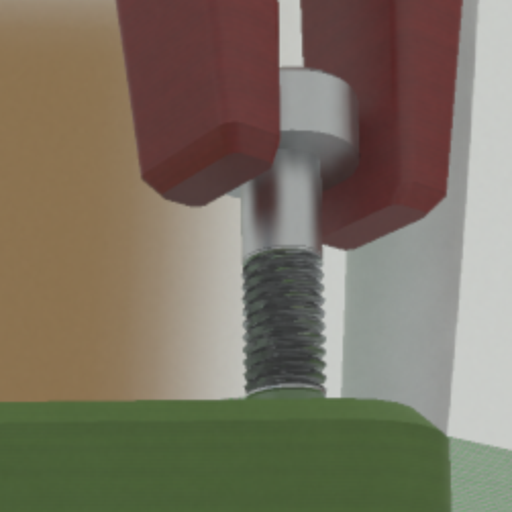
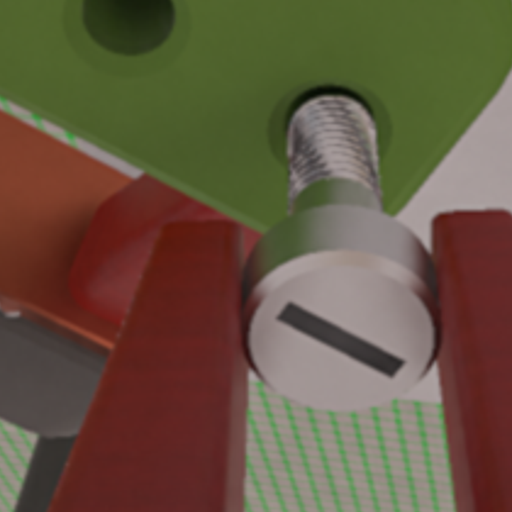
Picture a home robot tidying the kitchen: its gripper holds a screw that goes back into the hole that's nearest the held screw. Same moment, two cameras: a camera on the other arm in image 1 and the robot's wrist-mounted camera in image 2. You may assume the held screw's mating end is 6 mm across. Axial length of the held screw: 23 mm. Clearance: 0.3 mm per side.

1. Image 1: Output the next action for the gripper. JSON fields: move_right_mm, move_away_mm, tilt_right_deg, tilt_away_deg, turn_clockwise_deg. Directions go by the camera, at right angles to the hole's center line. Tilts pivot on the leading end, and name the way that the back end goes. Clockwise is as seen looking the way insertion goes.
{"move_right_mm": 1.2, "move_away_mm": -1.4, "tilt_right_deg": 0, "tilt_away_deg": 0, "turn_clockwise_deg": 0}
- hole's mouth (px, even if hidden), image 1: (303, 433)
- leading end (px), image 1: (285, 400)
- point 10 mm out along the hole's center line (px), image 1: (300, 296)
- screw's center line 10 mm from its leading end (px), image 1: (282, 266)
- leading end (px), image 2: (331, 131)
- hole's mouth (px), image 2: (329, 132)
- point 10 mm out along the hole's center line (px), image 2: (333, 212)
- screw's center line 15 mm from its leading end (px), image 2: (337, 260)
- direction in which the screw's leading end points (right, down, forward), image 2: [0.04, -0.48, 0.87]
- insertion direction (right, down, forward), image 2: [0.04, -0.49, 0.87]
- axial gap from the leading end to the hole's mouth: 2.9 mm
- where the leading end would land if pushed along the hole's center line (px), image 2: (330, 109)
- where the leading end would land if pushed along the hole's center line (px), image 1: (286, 439)
